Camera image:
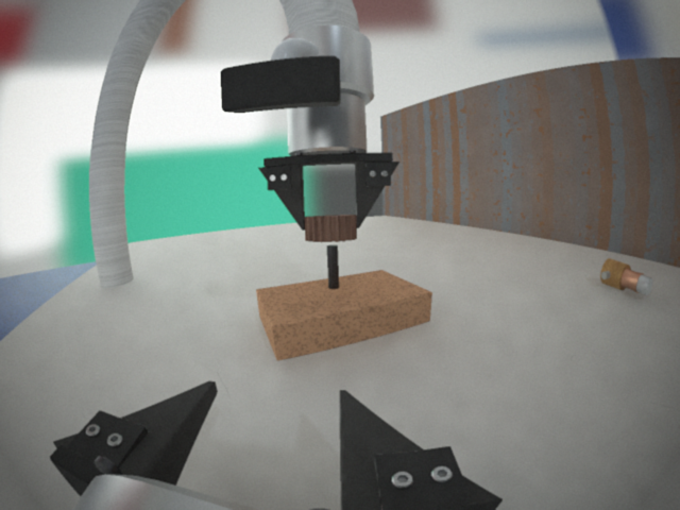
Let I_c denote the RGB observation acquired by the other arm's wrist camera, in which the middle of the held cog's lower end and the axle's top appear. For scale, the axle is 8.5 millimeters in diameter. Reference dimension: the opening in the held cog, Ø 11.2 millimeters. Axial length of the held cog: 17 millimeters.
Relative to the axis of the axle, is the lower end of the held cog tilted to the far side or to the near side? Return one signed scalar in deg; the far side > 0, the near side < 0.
-4

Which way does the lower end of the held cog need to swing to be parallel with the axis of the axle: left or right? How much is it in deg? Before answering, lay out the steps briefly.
Lower end at [331, 239]
10 mm back along its center line: [330, 225]
If it were straight, that would be at [330, 225]
The difference has a component of 0.1 px right
At about 1.39 px/mm, that's 0.1 / 1.39 = 0.1 mm
Its tail end leans asin(0.1 / 10) = 1° that way, so its lower end points left
So: right, 1 degree
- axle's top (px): [332, 245]
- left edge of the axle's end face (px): [326, 246]
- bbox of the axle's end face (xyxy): [326, 244, 337, 246]
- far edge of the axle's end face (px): [332, 244]
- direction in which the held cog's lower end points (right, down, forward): [0.03, 0.99, 0.16]
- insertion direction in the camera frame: [0.03, 0.98, 0.22]
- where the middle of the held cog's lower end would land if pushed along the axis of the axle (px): [331, 247]
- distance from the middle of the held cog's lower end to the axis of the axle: 4.9 mm
